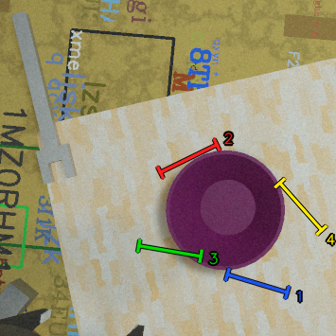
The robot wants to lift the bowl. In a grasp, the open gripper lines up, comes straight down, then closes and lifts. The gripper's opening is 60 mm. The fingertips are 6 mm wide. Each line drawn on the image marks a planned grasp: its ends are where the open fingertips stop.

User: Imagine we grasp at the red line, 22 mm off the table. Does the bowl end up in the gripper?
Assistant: No
